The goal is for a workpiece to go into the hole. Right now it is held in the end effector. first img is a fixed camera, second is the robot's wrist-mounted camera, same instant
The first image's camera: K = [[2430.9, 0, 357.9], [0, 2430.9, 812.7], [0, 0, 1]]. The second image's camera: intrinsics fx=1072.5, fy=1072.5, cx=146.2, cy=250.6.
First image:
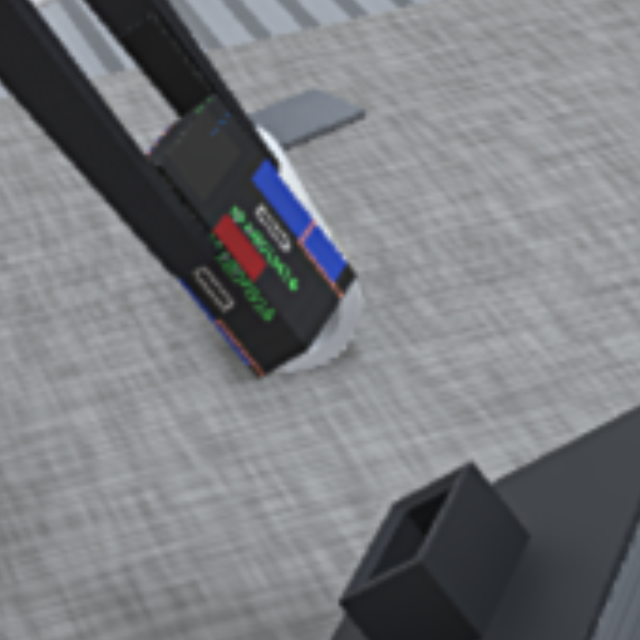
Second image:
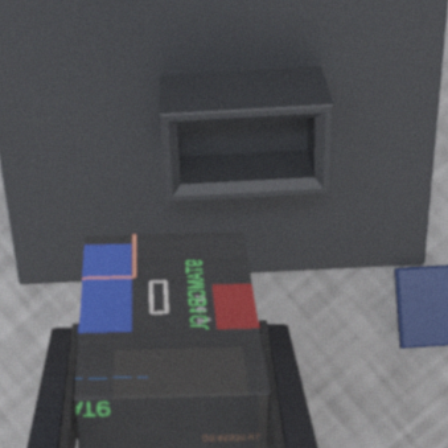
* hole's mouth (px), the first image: [405, 529]
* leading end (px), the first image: [309, 327]
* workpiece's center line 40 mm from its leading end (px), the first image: [178, 163]
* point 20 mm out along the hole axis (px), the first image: [343, 451]
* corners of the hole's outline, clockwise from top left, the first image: [399, 504], [453, 475], [411, 556], [355, 585]
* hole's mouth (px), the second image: [247, 155]
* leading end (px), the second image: [164, 264]
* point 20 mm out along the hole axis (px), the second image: [254, 203]
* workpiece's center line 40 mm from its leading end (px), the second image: [171, 411]
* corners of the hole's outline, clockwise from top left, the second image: [177, 128], [316, 121], [315, 181], [180, 188]
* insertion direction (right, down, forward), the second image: [0.01, -0.54, 0.84]
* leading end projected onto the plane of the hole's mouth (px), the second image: [163, 161]
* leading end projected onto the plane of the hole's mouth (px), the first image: [430, 482]
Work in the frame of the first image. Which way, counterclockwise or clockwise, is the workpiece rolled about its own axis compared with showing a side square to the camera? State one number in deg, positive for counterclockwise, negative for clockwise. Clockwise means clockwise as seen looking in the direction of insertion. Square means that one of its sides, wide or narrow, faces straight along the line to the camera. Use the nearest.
-36
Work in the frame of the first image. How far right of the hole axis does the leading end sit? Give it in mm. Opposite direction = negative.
9.7
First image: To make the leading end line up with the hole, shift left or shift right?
left
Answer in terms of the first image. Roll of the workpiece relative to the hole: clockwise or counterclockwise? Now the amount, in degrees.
clockwise, 2°
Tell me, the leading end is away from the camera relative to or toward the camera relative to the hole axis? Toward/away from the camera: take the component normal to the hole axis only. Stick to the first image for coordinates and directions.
away
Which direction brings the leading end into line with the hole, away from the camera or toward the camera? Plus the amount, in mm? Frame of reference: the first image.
toward, 15.0 mm
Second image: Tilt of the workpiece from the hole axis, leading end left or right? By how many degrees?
left, 1°
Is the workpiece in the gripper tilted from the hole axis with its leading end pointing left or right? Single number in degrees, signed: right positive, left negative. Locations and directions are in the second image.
-1
